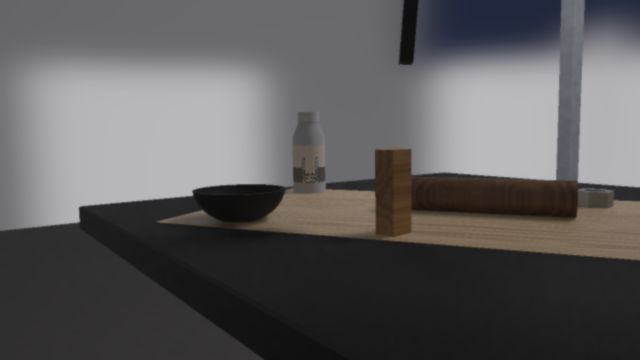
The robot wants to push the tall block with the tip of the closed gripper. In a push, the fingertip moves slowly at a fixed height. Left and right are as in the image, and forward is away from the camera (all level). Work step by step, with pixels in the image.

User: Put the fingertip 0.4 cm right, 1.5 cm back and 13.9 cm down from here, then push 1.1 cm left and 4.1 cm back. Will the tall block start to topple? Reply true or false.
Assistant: Center of mass: [393, 191]
Path: [413, 216] to [408, 225]
The push is 0.7 cm up, and the edge of the base is 1.2 cm past the center of mass.
Tipping takes table friction over about 1.7, and most tables have less.
Answer: false
